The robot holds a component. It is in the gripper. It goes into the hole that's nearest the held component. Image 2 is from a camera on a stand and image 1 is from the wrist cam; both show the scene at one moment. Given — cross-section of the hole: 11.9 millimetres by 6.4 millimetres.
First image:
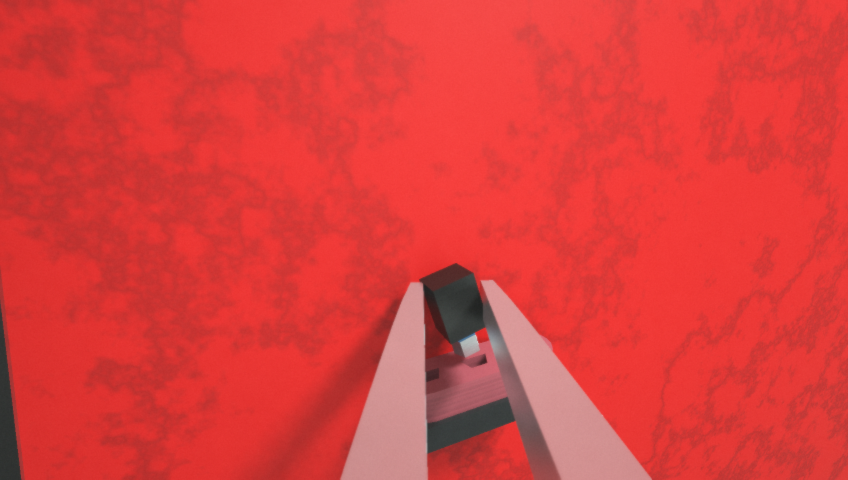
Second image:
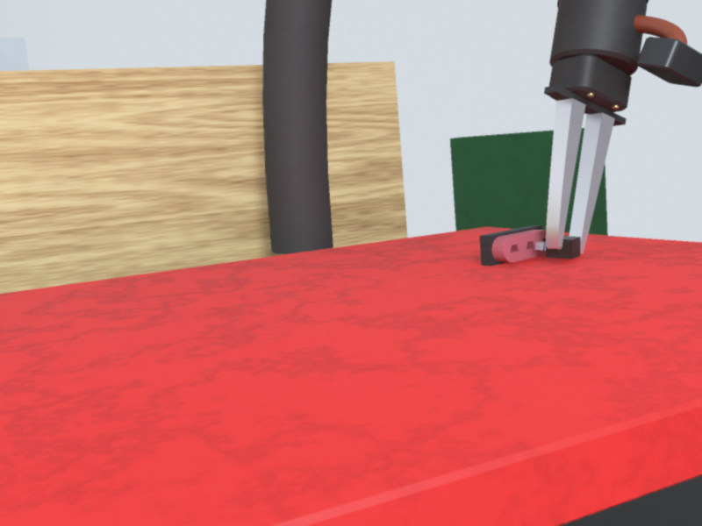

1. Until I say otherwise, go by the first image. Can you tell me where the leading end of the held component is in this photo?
(469, 351)

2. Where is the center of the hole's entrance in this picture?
(476, 361)

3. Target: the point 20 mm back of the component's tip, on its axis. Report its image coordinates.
(456, 309)

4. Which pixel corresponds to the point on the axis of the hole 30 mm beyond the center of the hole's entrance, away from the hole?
(471, 295)

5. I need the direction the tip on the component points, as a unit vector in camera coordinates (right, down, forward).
[0.30, 0.91, 0.28]

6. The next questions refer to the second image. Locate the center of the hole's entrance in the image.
(530, 245)

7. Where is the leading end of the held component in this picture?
(537, 245)

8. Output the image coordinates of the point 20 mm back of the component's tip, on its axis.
(559, 246)

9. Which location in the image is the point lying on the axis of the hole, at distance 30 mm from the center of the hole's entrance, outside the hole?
(559, 246)

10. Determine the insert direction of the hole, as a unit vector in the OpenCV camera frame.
[-0.63, -0.05, 0.78]

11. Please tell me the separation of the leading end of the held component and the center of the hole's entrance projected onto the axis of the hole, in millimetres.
5.5

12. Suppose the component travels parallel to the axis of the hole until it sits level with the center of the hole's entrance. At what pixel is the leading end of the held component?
(532, 244)

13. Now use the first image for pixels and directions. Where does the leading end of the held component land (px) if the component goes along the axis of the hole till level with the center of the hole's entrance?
(470, 362)

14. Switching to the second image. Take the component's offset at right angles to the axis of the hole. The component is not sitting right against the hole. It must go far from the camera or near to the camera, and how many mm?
Near to the camera, by 2.5 mm.

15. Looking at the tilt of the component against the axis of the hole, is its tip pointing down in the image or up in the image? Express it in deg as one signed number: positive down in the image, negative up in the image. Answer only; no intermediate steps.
-1

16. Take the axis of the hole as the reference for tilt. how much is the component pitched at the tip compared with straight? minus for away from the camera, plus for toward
+12°
